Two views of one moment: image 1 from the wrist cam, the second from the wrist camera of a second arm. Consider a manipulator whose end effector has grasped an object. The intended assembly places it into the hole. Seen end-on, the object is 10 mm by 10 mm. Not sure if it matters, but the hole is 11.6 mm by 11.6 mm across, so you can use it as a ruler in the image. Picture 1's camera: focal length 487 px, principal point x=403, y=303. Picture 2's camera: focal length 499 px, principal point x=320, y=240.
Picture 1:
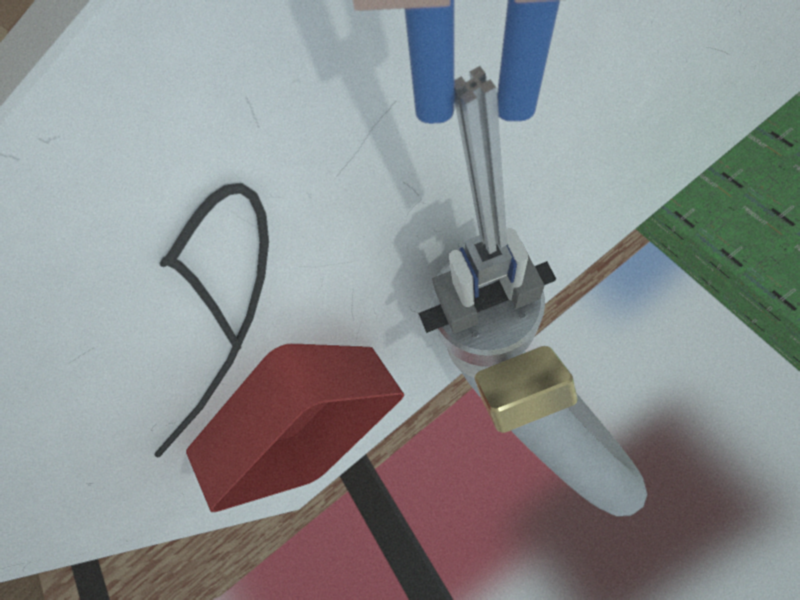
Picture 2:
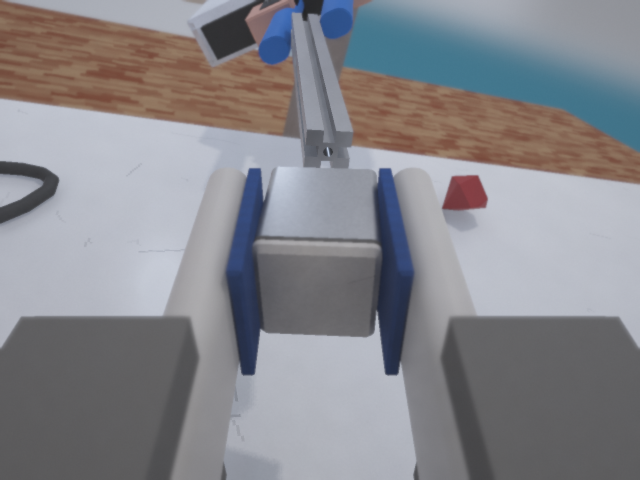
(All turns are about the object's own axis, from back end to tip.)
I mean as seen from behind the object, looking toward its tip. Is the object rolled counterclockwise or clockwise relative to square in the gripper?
counterclockwise
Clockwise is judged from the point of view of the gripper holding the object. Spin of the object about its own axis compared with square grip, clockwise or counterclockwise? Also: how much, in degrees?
28° counterclockwise
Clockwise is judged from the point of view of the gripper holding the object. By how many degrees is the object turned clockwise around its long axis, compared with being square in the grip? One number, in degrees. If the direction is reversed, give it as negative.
-28
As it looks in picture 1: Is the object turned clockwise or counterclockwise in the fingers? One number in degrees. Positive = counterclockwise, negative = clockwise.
28
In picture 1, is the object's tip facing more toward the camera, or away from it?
away
